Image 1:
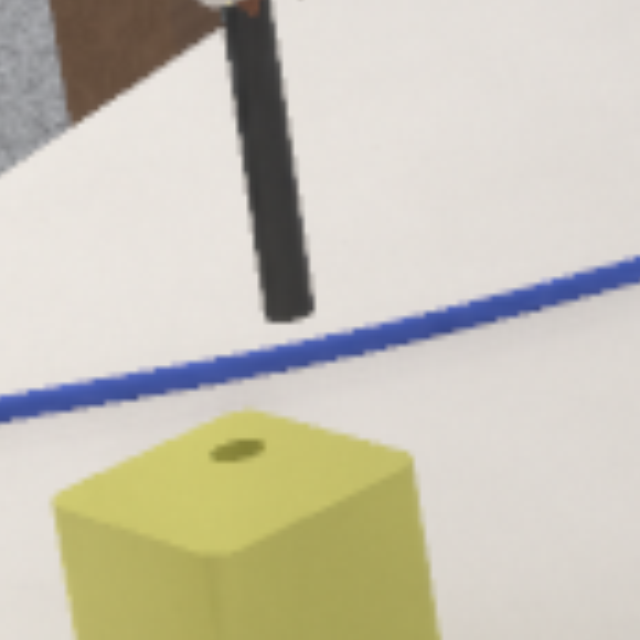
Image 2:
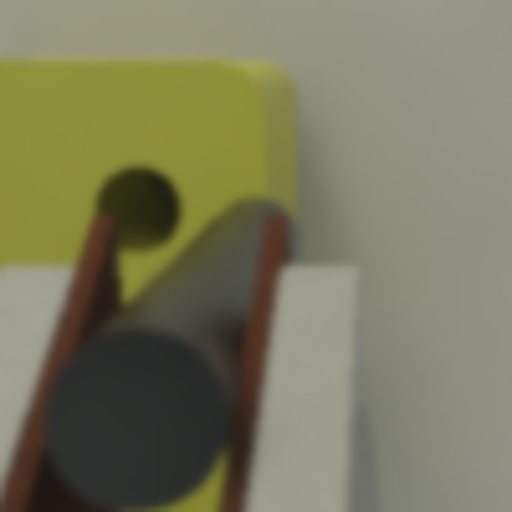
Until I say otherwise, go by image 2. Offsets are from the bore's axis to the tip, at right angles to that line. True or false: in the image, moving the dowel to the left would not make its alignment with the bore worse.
True
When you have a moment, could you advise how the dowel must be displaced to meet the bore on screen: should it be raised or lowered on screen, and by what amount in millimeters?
Raised, 1 mm
